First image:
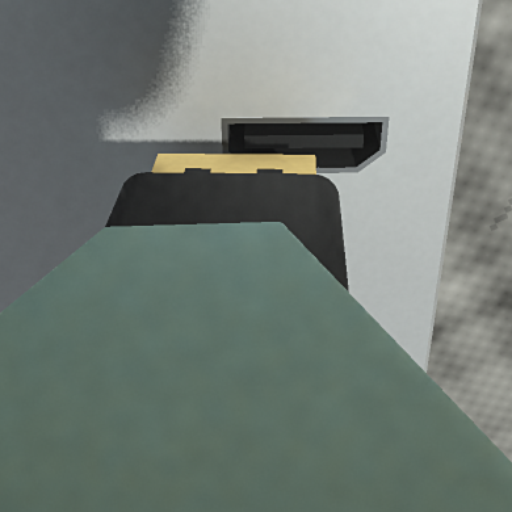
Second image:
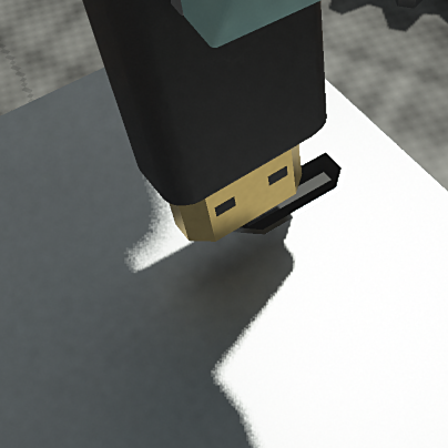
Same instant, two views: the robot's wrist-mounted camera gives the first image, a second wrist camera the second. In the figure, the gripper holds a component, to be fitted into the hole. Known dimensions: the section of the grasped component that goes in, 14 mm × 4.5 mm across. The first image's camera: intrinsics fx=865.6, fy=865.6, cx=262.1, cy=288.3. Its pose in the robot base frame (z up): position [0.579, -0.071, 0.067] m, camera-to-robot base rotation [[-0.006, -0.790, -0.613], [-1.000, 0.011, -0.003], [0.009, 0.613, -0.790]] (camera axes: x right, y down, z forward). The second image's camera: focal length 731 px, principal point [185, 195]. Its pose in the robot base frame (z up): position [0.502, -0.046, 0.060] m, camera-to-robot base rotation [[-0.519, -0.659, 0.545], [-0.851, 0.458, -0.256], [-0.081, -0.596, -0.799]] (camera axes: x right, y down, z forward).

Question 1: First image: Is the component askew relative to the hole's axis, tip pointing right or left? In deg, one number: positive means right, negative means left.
2
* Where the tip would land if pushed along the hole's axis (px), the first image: [237, 155]
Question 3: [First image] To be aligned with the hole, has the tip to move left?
No
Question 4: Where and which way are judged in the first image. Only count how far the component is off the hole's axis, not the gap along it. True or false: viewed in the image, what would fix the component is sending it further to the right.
True
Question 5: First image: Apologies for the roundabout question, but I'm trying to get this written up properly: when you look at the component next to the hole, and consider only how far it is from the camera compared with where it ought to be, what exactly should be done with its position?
Move it closer to the camera
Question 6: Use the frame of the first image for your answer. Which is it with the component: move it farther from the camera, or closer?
Move it closer to the camera, 0.8 mm.
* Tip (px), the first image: [237, 176]
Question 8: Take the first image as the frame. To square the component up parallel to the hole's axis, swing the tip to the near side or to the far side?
Near side
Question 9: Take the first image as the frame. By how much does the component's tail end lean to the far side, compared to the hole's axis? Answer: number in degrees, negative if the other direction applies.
-7
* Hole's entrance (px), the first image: [304, 145]
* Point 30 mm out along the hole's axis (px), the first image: [326, 364]
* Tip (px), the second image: [244, 205]
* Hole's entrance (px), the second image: [287, 194]
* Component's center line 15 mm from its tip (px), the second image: [223, 95]
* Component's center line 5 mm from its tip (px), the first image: [233, 199]
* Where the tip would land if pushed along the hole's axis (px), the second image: [245, 226]
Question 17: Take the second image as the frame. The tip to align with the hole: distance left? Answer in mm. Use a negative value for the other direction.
-4.5
